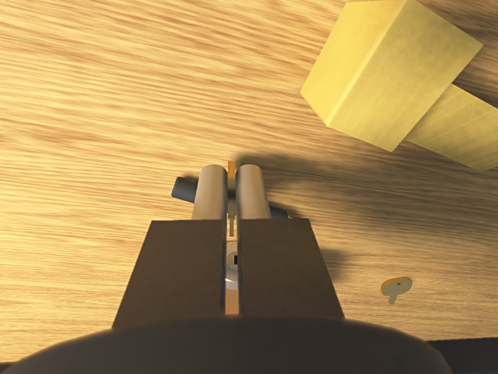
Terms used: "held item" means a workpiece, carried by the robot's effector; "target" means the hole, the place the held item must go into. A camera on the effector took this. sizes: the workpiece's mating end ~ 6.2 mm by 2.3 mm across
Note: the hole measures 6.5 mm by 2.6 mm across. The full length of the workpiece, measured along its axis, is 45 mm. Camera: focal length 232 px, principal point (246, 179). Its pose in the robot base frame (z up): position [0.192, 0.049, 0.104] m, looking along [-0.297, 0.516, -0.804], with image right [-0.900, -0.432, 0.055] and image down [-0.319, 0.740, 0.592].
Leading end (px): (231, 235)
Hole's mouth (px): (236, 259)
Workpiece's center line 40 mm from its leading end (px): (231, 176)
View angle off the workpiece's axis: 40°
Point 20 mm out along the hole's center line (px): (236, 237)
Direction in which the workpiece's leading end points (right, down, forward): [-0.04, 0.81, 0.59]
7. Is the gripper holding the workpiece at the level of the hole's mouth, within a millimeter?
No
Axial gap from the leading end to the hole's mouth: 18 mm
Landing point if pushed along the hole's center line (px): (231, 255)
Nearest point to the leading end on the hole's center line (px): (236, 239)
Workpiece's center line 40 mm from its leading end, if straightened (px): (231, 176)
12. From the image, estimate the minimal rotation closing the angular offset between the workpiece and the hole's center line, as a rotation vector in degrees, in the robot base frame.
[0, 0, 0]
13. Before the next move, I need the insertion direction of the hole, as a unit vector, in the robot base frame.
[-0.40, 0.92, 0.00]
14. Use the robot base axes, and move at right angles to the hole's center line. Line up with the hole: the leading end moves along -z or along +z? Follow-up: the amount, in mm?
+z, 3 mm
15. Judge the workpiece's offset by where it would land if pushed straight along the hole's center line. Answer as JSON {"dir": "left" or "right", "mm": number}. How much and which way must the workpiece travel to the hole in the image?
{"dir": "right", "mm": 3}
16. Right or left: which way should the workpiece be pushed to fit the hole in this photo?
It should be pushed to the right.
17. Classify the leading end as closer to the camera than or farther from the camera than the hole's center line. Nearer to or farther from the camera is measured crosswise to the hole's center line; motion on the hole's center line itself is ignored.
Farther
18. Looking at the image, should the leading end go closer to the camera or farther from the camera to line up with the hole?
Closer
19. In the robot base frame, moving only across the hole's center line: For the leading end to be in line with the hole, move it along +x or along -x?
-x
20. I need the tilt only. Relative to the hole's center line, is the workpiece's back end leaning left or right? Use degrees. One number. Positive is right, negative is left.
0
